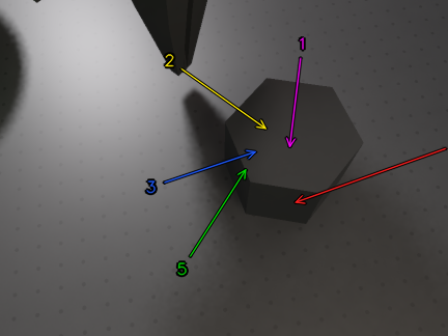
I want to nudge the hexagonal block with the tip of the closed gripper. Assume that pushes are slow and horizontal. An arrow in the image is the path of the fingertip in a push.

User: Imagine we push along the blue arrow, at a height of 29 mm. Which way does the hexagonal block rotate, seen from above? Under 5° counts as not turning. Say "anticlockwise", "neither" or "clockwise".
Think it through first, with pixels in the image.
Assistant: The push goes from (164, 182) to (255, 151).
In the image, it goes mostly right.
The center of mass is at (287, 153). Projected to the push's height, it's at (291, 139).
The push's line passes through the center of mass.
Pushing right, through the center of mass, slides it with almost no turn.
Answer: neither
